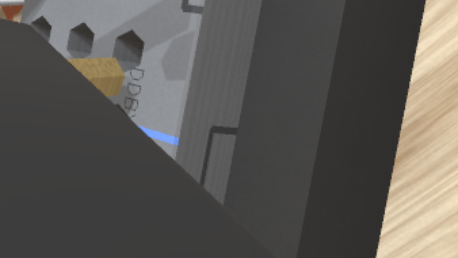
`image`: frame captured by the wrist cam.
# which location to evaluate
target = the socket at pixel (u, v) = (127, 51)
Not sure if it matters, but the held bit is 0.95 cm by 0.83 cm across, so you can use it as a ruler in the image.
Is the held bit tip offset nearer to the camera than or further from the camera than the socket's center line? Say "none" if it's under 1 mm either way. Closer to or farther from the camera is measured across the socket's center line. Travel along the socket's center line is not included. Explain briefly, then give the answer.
Leading end at (110, 76), socket at (127, 51)
Gap along the axis ≈ 8.1 mm
Pushed straight in, it lands at (134, 80)
Its miss has a component of 11.4 px nearer to the camera
Scale that way ≈ 3.34 px/mm
Offset = 11.4 / 3.34 = 3.4 mm
Answer: nearer
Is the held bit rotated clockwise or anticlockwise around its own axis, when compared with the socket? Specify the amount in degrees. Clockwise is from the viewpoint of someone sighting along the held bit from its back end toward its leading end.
18° clockwise
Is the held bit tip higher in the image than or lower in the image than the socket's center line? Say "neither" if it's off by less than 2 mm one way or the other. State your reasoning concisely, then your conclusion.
Leading end at (110, 76), socket at (127, 51)
Gap along the axis ≈ 8.1 mm
Pushed straight in, it lands at (134, 80)
Its miss has a component of 27.6 px toward the bottom of the picture
Scale that way ≈ 4.38 px/mm
Offset = 27.6 / 4.38 = 6.3 mm
Answer: lower
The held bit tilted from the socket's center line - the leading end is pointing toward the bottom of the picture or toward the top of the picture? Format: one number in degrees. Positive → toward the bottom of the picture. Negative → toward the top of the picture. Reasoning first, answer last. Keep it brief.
Leading end at (110, 76)
10 mm back along its center line: (78, 78)
If it were straight, that would be at (77, 72)
The difference has a component of 6.2 px toward the bottom of the picture
At about 4.73 px/mm, that's 6.2 / 4.73 = 1.3 mm
Its back end leans asin(1.3 / 10) = 7° that way, so its leading end points toward the top of the picture
Answer: -7
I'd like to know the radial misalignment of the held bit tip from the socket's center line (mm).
7.2
